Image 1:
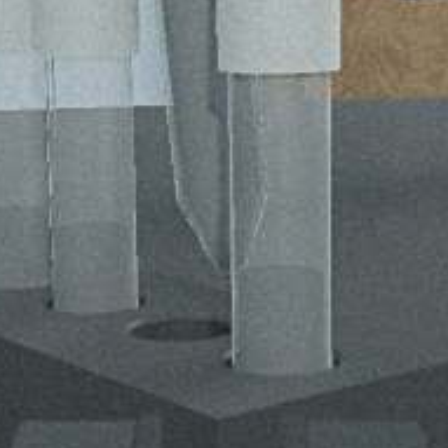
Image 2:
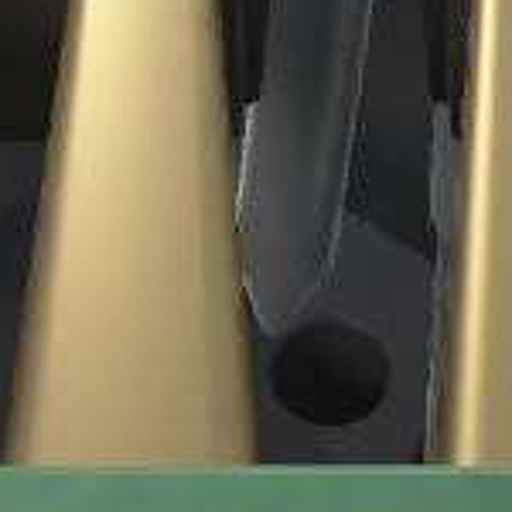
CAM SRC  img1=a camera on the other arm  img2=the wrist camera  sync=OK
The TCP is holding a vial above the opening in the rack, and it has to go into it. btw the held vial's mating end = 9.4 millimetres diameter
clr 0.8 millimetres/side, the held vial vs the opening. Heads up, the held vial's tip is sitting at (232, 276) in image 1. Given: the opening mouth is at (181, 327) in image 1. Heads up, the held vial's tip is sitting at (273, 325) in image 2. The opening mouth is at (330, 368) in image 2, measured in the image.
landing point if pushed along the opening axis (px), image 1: (232, 328)
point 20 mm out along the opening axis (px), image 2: (336, 191)
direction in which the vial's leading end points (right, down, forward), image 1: [0.11, 0.98, 0.17]
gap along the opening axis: 5.4 mm
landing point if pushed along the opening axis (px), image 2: (272, 371)
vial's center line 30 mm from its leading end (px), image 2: (311, 43)
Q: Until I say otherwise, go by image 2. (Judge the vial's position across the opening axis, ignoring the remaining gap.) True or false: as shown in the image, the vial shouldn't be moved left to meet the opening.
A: True
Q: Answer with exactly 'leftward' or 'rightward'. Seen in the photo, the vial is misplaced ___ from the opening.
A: leftward
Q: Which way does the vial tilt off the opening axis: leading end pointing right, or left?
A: left
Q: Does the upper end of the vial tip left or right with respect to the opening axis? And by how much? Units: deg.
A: right, 5.3 degrees
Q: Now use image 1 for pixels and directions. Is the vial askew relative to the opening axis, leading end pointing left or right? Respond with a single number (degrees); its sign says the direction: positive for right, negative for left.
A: +5.4
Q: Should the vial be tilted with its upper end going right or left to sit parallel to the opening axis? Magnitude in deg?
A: right, 5.4 degrees
